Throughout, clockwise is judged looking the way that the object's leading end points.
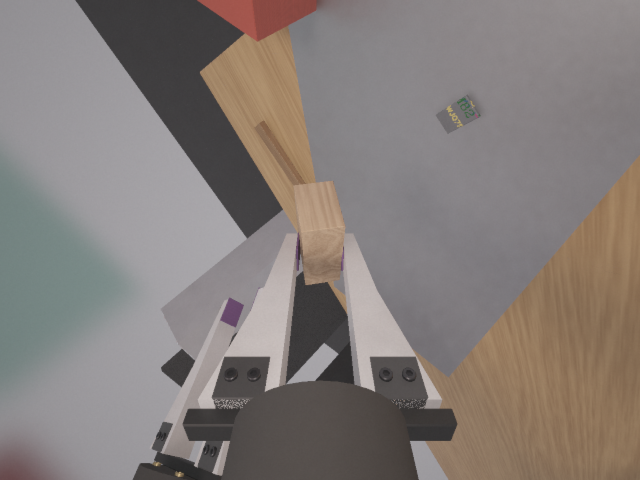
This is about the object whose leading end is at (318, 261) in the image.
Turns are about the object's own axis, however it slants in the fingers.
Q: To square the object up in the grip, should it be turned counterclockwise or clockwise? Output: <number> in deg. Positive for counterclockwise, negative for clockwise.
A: -9.5
